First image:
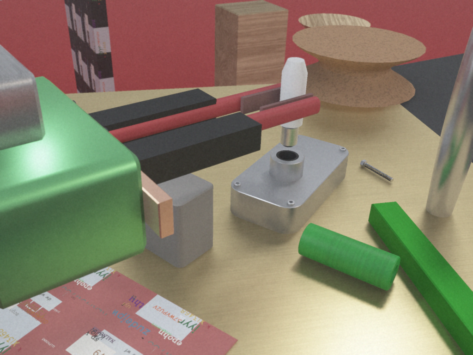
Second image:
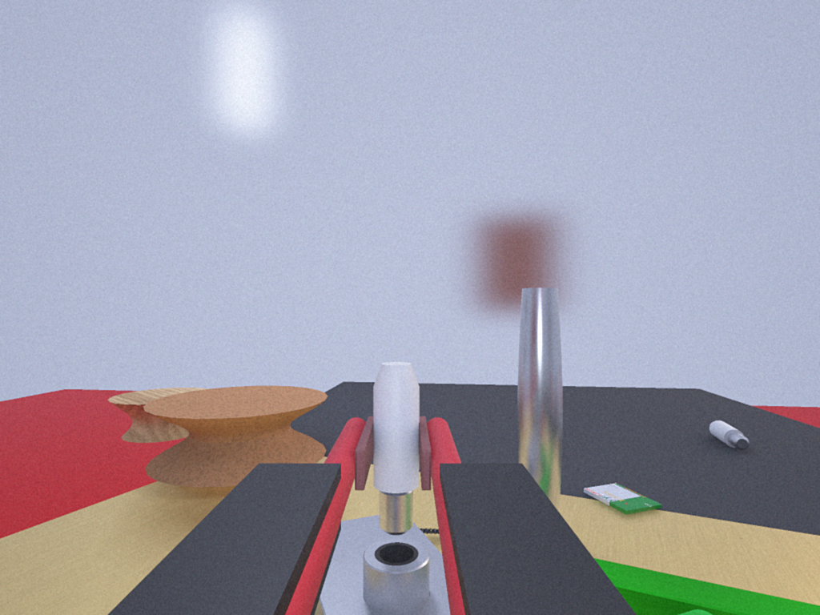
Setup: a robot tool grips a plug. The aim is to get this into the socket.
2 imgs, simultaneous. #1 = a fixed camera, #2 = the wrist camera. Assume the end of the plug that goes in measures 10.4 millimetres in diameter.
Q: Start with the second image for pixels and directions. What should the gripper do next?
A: It's lined up and straight, so guide it straight in.
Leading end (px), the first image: (288, 144)
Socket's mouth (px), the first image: (287, 155)
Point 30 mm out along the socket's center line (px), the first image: (291, 109)
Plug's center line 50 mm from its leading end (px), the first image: (295, 61)
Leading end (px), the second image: (396, 529)
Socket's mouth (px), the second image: (396, 553)
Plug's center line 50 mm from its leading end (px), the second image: (396, 367)
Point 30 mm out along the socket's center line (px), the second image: (396, 456)
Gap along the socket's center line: 7.4 mm
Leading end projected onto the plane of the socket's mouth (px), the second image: (396, 553)
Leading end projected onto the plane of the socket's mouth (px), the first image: (287, 155)
